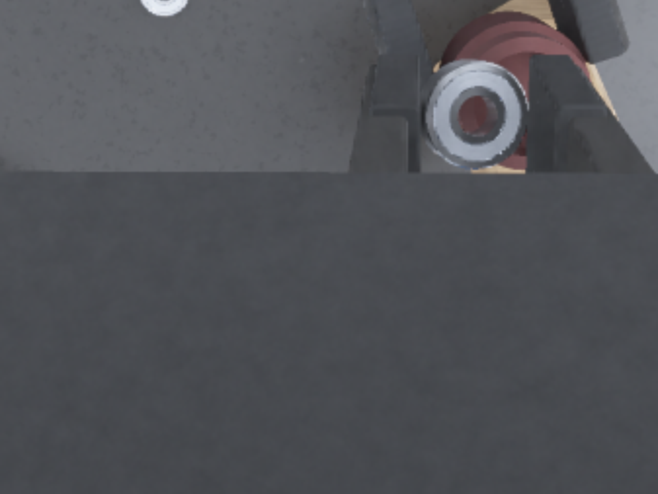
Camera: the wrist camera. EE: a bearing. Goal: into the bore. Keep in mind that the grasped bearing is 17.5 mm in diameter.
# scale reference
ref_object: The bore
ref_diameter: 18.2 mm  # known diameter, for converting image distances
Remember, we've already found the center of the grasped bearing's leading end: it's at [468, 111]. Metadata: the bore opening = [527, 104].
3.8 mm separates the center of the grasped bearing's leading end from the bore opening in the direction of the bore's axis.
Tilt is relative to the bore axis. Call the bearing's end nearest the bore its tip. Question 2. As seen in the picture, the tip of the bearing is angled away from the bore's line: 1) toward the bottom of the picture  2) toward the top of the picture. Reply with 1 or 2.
1

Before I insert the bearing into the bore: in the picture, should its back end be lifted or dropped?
Dropped

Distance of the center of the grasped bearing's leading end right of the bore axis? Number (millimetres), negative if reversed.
-10.6

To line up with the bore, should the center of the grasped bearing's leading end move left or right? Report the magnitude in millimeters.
Right, 10.6 mm

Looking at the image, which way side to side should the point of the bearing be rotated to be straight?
Right

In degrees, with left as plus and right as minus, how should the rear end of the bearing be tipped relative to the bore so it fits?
+9°

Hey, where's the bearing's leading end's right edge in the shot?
[518, 110]

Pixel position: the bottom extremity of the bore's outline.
[526, 156]

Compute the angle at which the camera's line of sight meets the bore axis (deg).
17 degrees

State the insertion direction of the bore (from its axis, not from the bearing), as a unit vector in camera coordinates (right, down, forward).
[-0.07, -0.20, 0.98]

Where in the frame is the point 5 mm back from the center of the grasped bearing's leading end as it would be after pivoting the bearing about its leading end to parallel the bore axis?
[472, 118]

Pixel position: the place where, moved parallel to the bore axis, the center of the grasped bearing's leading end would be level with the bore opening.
[465, 106]

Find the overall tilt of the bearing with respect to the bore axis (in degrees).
11 degrees
